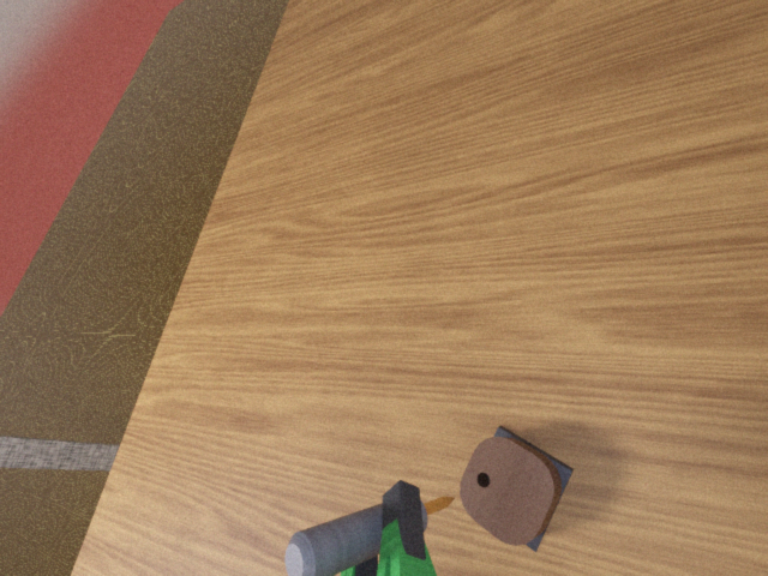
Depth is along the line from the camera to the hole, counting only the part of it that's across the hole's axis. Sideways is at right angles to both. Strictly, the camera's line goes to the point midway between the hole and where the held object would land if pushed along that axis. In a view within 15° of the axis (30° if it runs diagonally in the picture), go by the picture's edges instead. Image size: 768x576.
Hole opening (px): [483, 480]
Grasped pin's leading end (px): [454, 498]
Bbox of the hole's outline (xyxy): [476, 472, 490, 487]
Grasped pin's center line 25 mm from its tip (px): [407, 516]
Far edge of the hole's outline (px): [477, 481]
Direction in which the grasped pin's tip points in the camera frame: [0.70, 0.16, 0.70]
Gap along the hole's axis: 30.4 mm
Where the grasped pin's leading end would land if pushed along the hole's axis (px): [482, 491]
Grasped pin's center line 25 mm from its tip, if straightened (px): [421, 505]
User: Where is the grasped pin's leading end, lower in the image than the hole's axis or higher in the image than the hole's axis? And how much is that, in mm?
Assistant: 4.0 mm lower
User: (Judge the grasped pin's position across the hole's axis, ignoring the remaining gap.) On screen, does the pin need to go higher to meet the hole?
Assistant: Yes
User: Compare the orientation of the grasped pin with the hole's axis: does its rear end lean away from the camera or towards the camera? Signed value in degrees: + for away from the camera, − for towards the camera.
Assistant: 14
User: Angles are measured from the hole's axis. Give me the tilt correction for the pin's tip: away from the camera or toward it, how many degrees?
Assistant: Away from the camera, 14°
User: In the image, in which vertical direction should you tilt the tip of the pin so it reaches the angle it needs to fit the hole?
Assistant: Down
